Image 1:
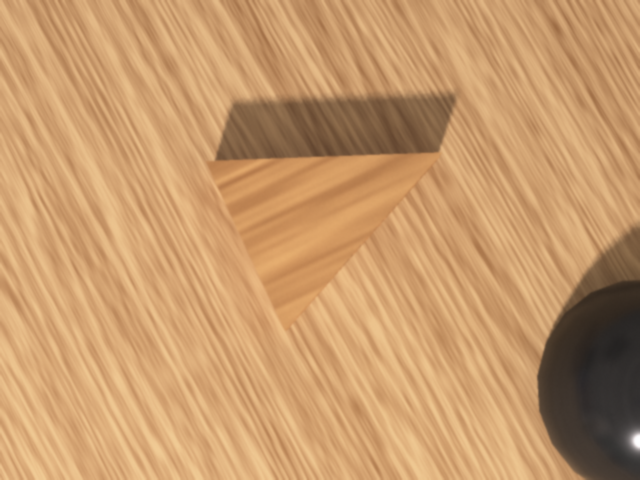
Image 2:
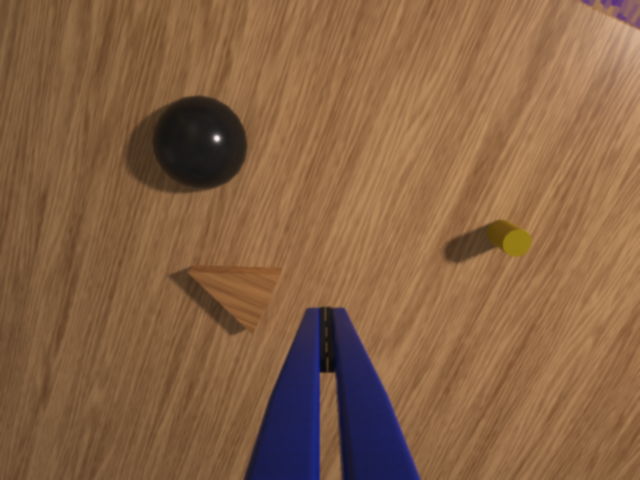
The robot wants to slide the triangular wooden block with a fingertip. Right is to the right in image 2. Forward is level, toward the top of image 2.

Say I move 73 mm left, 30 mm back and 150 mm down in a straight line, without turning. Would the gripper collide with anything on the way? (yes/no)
no
